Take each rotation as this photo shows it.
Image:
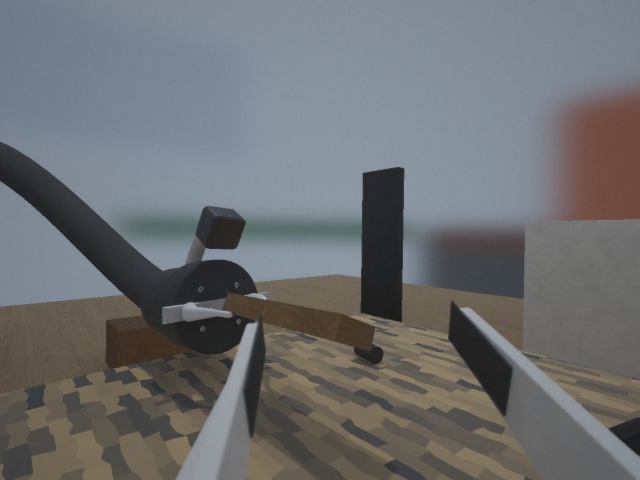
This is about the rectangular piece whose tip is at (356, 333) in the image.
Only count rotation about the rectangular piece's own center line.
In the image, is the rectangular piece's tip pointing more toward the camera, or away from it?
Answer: Toward
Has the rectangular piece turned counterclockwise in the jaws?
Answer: No
